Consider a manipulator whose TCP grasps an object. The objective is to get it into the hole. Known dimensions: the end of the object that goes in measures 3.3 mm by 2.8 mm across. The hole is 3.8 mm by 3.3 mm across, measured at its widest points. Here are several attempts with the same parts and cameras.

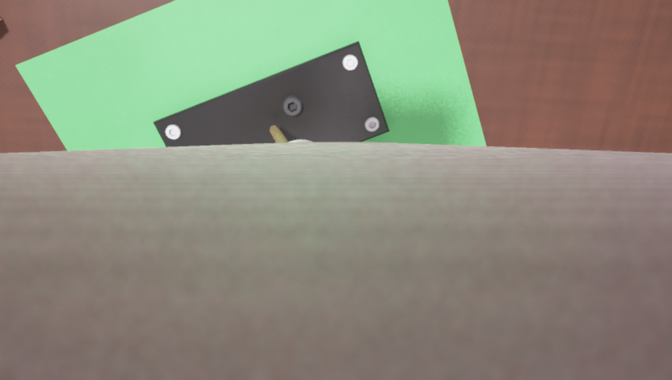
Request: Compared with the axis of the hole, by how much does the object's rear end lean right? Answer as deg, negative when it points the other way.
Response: 9
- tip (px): [273, 129]
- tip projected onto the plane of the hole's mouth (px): [274, 125]

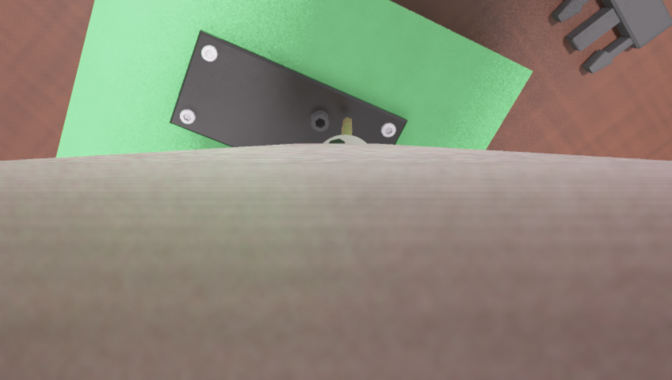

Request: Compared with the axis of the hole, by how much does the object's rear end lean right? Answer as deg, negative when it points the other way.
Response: -4
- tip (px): [347, 121]
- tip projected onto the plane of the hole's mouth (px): [347, 119]

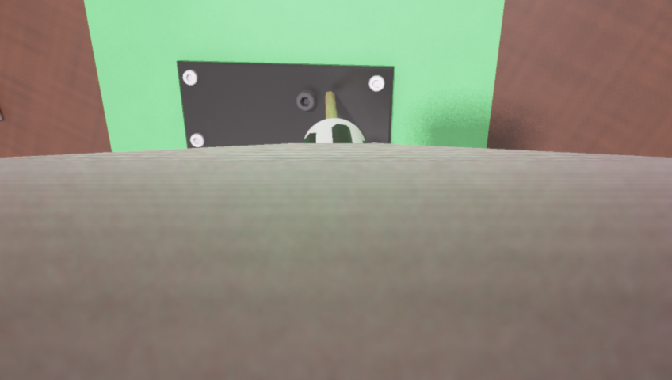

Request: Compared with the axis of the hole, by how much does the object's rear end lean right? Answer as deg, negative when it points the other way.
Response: 11
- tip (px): [329, 95]
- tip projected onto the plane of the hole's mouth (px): [330, 94]
